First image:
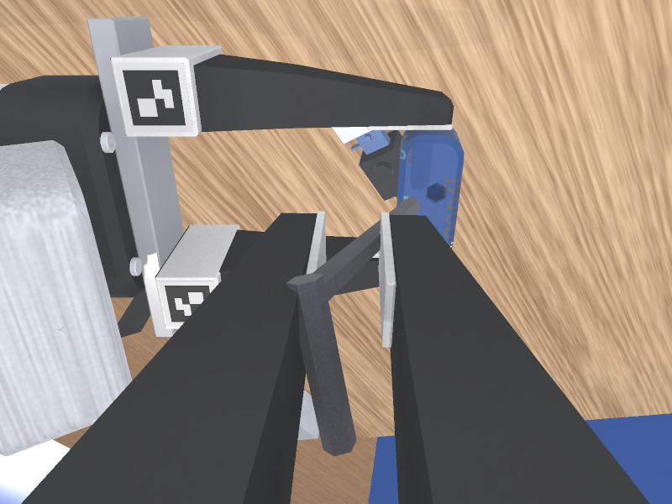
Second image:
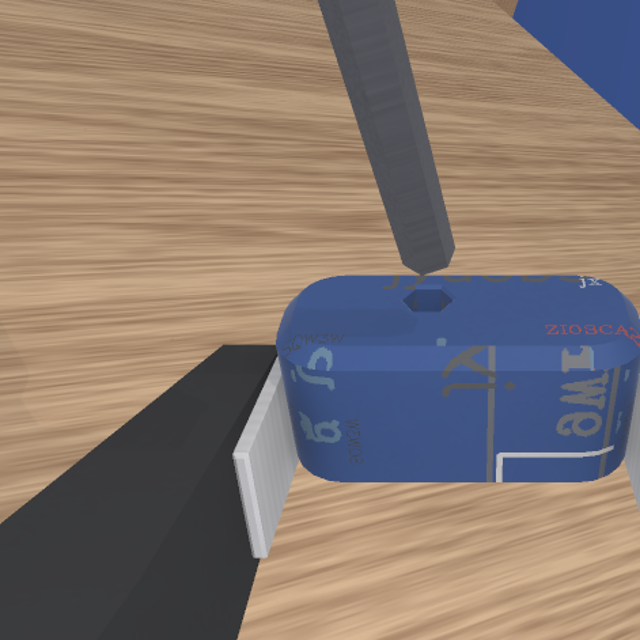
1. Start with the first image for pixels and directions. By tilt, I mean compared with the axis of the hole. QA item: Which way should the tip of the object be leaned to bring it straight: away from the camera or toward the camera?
The tip should be leaned 12° toward the camera.
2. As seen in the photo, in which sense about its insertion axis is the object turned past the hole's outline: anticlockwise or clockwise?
anticlockwise
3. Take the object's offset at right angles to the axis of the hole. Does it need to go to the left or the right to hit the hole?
right
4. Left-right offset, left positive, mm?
6.3 mm
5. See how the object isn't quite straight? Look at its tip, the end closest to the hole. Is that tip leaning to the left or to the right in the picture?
Right
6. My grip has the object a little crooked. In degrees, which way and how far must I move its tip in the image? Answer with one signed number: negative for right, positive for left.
11°
